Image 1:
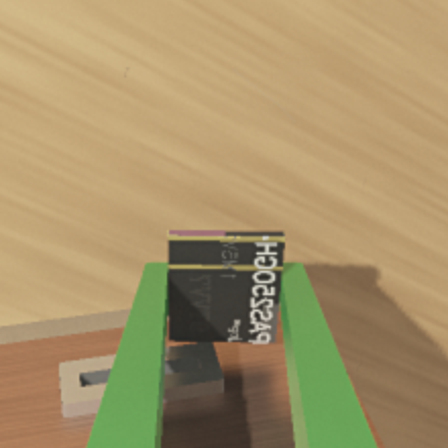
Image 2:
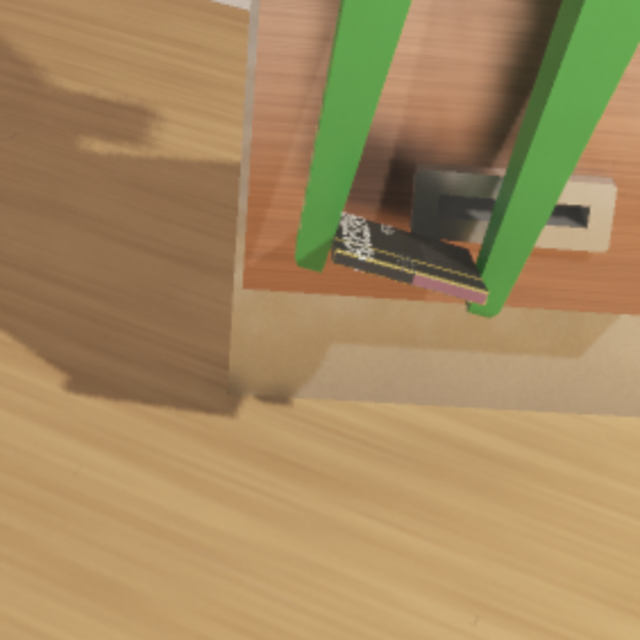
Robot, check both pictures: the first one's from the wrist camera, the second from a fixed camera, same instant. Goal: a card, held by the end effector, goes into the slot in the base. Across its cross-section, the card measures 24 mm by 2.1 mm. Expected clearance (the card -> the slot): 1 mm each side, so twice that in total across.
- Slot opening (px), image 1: (140, 371)
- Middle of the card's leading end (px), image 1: (221, 339)
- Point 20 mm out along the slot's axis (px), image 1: (138, 294)
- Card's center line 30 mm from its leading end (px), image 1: (226, 240)
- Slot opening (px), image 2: (514, 211)
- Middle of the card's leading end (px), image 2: (398, 234)
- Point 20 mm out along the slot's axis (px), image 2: (525, 255)
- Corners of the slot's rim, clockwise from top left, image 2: (439, 194), (590, 206), (587, 228), (436, 217)
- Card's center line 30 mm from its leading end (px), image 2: (410, 275)
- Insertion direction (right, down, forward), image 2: [-0.12, -0.36, 0.92]
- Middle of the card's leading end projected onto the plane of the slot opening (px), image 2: (398, 233)
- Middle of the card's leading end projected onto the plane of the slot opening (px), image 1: (221, 341)

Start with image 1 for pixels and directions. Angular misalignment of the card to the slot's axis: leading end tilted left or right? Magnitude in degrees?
Left, 1 degree

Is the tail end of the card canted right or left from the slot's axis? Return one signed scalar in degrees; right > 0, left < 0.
+1

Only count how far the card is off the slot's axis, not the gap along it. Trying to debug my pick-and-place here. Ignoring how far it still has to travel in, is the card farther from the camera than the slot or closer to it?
Farther

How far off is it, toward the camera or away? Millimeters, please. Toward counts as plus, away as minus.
-8.9 mm

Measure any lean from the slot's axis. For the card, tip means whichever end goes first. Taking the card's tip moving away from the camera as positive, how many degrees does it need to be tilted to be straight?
-9°

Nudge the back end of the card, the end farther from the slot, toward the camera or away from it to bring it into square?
Away from it

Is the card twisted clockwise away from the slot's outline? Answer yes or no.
Yes
